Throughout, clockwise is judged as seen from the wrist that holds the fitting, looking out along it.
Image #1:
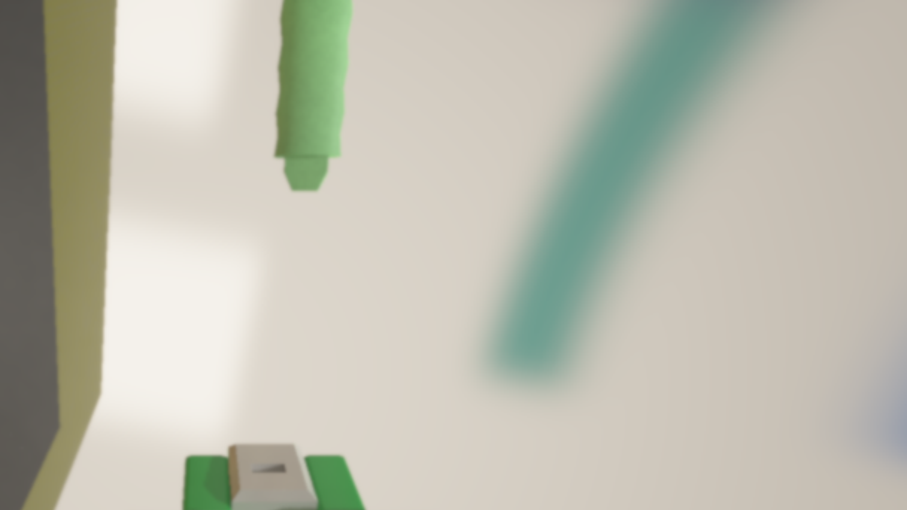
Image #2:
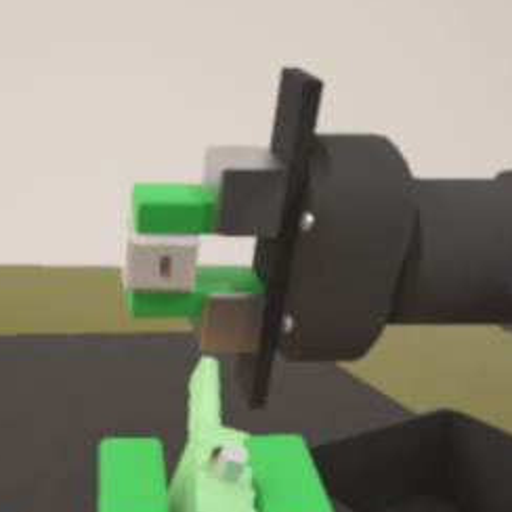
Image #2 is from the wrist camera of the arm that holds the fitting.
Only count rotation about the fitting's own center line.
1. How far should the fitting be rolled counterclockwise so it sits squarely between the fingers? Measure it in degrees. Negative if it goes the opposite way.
16
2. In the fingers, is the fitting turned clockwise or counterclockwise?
Clockwise
